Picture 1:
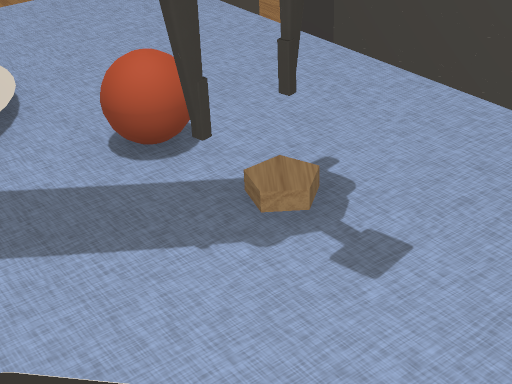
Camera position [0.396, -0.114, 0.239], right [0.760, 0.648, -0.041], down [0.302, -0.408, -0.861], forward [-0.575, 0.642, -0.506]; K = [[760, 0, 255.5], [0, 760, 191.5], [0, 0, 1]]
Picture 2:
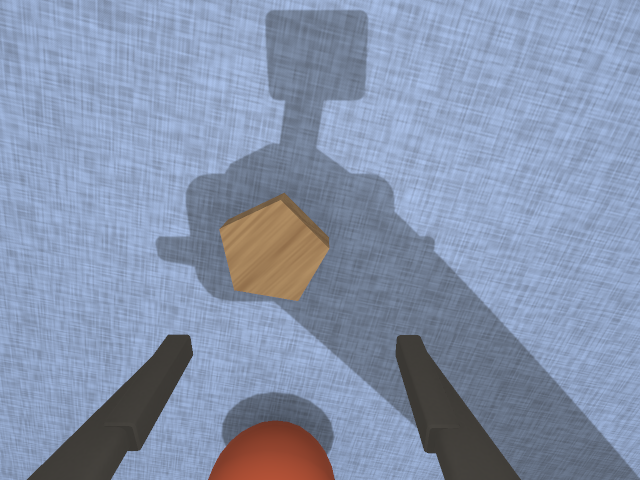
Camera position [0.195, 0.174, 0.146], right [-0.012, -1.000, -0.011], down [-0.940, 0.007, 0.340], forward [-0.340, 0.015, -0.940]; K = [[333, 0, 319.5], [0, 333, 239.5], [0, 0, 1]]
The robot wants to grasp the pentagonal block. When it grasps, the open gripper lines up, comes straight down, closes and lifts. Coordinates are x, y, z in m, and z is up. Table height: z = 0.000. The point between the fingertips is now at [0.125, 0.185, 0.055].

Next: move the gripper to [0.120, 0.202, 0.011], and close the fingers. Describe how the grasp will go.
It slips out as the fingers close.

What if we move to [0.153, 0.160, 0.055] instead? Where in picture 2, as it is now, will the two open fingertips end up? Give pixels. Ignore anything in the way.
[261, 266] and [486, 266]

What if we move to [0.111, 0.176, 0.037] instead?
[236, 346] and [407, 347]
